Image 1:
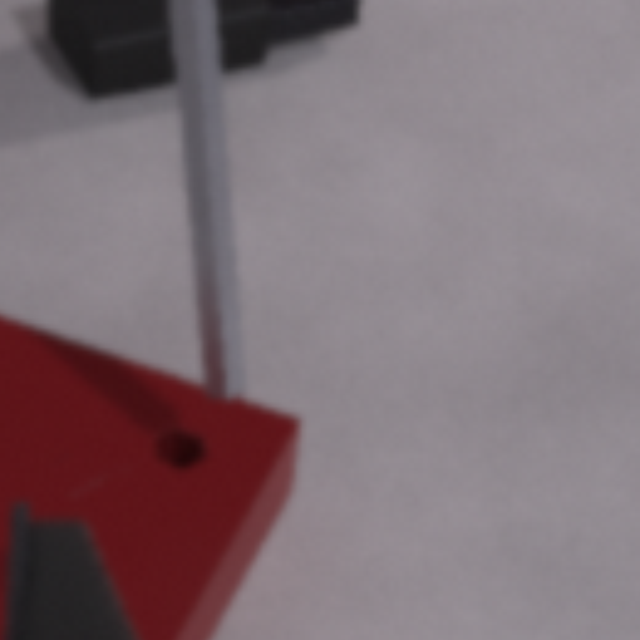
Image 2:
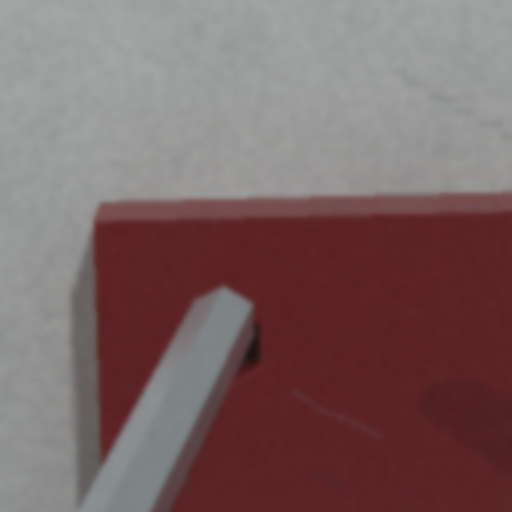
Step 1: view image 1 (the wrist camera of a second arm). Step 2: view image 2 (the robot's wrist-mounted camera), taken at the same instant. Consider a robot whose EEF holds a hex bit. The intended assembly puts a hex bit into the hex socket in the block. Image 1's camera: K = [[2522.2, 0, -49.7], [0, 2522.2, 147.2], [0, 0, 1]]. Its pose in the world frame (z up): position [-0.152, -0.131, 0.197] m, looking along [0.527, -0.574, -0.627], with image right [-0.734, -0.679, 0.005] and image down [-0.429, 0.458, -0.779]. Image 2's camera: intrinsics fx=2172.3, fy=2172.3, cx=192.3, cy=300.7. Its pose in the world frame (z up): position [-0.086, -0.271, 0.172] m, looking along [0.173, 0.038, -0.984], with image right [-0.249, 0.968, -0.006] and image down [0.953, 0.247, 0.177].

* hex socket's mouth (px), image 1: (179, 447)
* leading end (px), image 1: (225, 391)
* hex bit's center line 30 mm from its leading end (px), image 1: (197, 65)
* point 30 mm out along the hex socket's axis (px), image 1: (202, 191)
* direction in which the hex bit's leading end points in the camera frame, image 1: [0.11, 0.93, 0.34]
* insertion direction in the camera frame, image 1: [-0.01, 0.78, 0.63]
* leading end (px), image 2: (225, 316)
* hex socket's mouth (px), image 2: (227, 347)
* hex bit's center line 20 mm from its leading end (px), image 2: (141, 477)
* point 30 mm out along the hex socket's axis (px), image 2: (232, 463)
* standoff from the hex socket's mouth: 9 mm
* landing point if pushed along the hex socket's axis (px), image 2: (224, 291)
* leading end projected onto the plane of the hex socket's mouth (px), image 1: (218, 460)
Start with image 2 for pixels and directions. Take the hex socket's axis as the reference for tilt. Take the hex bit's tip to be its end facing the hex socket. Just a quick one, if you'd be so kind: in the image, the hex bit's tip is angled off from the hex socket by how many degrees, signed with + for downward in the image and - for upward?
-15°
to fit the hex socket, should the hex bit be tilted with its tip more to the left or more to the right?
left
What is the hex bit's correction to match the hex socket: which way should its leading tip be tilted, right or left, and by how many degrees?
Left, 13 degrees
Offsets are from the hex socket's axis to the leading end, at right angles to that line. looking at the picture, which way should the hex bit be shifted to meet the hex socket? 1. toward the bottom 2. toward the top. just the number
1
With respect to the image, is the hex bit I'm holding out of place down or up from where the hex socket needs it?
up
